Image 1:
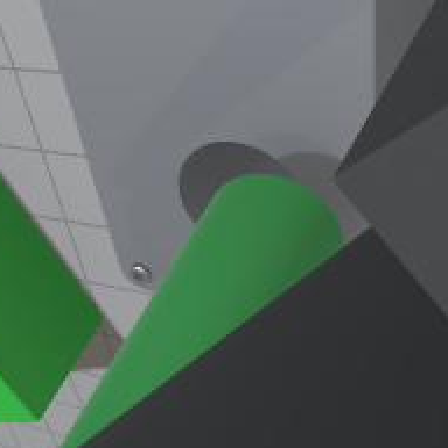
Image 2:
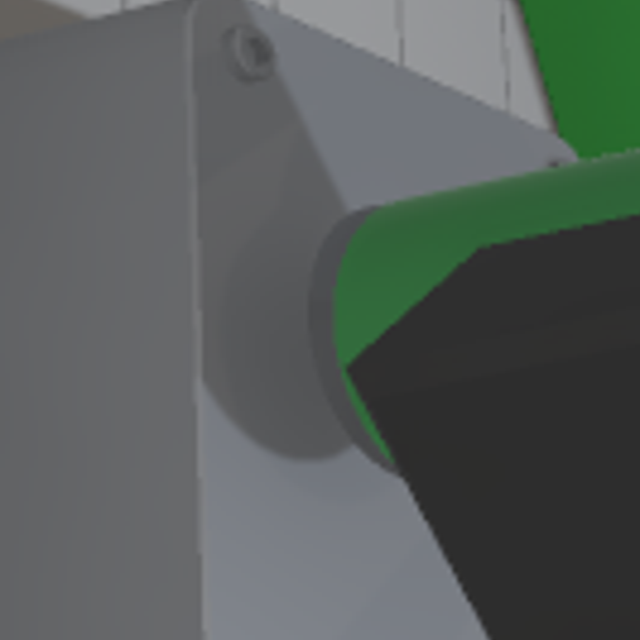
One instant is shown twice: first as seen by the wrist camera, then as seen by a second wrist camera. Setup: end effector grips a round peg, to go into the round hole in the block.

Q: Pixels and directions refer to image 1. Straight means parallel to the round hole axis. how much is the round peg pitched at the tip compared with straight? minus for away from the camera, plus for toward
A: -3°

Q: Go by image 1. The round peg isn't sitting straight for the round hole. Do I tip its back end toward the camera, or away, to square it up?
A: Away

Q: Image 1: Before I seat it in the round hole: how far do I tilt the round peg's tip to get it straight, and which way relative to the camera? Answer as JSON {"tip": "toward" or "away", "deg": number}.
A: {"tip": "toward", "deg": 3}

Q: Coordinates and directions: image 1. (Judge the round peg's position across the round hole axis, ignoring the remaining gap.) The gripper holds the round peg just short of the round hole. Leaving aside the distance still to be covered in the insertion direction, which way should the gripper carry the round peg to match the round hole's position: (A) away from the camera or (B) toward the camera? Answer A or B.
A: A

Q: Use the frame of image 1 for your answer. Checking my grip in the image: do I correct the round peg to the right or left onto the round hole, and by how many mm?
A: Left, 7.5 mm

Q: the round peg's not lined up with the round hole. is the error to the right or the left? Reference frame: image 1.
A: to the right
